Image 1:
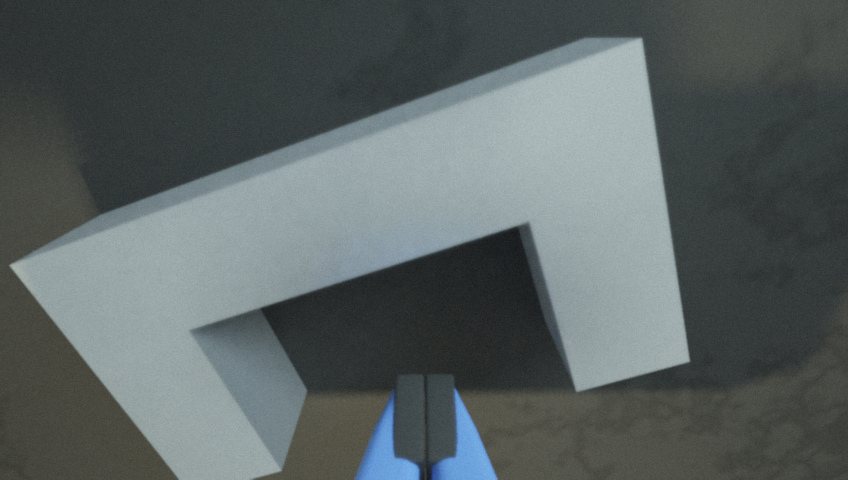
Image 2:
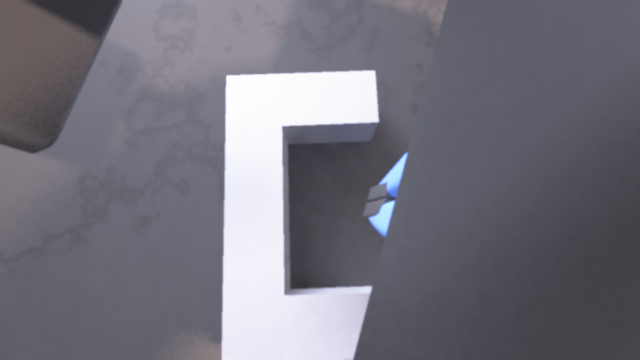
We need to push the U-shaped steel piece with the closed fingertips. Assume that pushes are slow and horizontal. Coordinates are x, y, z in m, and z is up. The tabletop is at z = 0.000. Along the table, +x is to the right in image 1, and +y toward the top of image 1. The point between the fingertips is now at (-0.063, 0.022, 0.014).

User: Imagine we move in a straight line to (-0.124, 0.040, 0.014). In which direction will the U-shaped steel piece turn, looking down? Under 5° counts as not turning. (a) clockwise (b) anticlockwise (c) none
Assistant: a
